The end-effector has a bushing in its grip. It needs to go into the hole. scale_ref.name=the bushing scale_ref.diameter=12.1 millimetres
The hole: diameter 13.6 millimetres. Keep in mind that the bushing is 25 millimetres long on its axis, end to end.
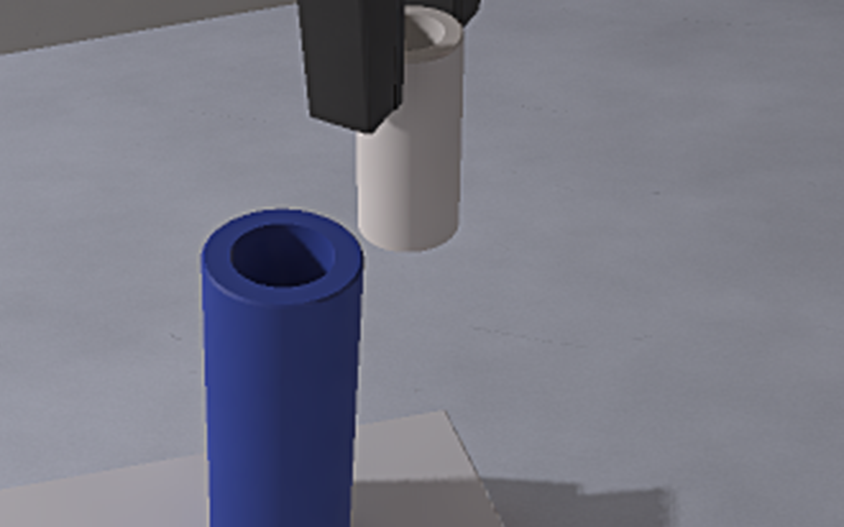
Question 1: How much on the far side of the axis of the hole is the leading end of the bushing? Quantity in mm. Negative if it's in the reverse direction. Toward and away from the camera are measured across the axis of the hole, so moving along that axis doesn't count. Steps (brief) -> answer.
Tip at [408, 222], hole at [282, 254]
Gap along the axis ≈ 11.3 mm
Pushed straight in, it lands at [402, 296]
Its miss has a component of 37.3 px to the near side
Scale that way ≈ 4.84 px/mm
Offset = 37.3 / 4.84 = 7.7 mm
Final answer: -7.7

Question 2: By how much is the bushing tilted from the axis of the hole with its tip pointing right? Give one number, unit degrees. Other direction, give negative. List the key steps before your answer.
Tip at [408, 222]
20 mm back along its center line: [409, 74]
If it were straight, that would be at [419, 74]
The difference has a component of 10.6 px left
At about 9.0 px/mm, that's 10.6 / 9.0 = 1.2 mm
Its tail end leans asin(1.2 / 20) = 3° that way, so its tip points right
Final answer: 3

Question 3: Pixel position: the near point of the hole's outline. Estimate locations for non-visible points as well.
[279, 287]

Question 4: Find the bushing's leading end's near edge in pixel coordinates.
[408, 252]

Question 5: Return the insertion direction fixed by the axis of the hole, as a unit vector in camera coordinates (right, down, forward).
[0.00, 0.71, 0.70]

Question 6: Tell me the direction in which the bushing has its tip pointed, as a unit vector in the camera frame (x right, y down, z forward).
[0.06, 0.71, 0.70]
